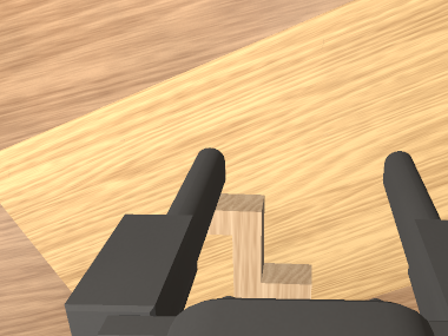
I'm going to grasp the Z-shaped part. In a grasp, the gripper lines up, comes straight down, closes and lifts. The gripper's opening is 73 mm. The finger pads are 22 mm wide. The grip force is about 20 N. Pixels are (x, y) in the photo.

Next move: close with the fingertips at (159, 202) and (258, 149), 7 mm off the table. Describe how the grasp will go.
A finger catches its edge, and pushes it aside.
